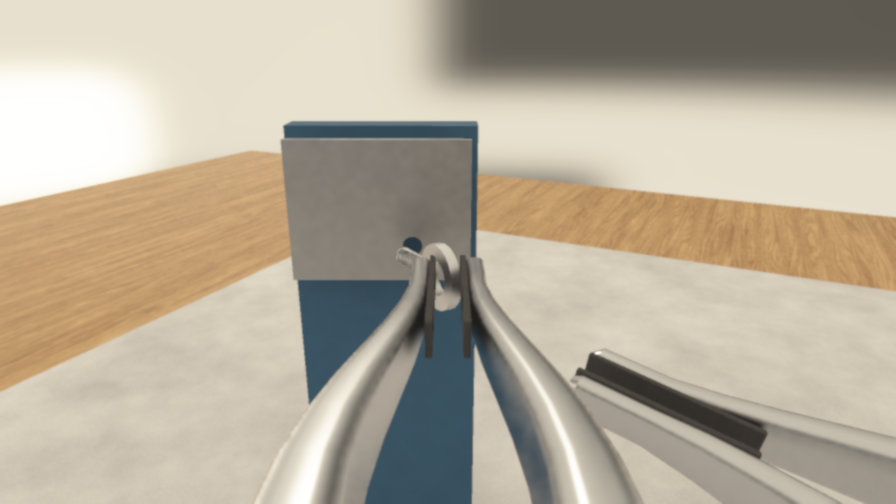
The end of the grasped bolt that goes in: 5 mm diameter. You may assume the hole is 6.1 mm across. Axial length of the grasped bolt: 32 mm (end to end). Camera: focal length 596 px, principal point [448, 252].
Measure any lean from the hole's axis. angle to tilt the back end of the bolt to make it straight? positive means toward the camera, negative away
-11°
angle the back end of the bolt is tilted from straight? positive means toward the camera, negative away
+11°
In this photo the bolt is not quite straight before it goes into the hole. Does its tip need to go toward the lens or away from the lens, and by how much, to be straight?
Toward the lens, 11°
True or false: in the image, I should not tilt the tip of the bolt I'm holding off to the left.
True
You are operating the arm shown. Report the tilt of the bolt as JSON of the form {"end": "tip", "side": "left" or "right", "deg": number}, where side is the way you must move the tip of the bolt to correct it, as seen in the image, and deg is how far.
{"end": "tip", "side": "right", "deg": 27}
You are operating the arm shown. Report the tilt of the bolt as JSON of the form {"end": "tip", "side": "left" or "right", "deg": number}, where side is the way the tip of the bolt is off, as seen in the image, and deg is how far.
{"end": "tip", "side": "left", "deg": 27}
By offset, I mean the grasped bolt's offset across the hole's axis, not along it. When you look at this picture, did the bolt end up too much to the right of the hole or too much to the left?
left
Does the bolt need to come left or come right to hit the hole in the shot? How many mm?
Right, 2 mm
